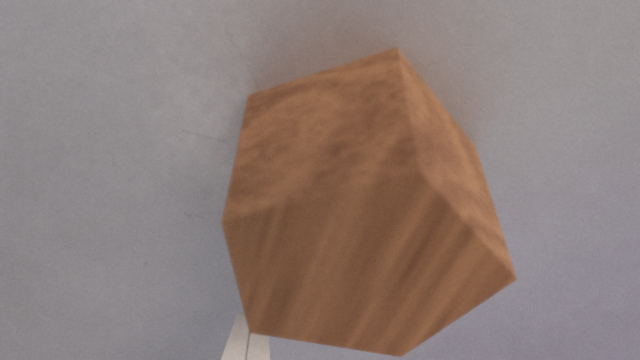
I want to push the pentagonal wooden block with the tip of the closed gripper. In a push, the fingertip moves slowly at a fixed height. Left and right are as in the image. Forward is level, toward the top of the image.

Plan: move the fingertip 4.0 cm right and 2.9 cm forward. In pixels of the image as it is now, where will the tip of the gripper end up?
[468, 229]

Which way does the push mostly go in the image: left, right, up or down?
right

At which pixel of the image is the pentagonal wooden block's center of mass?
[357, 208]

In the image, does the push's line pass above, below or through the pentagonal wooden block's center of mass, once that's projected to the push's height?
Below it

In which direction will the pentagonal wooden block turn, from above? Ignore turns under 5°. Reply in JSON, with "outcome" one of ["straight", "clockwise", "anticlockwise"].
{"outcome": "anticlockwise"}

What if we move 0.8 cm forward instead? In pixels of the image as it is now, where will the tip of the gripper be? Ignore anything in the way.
[250, 295]
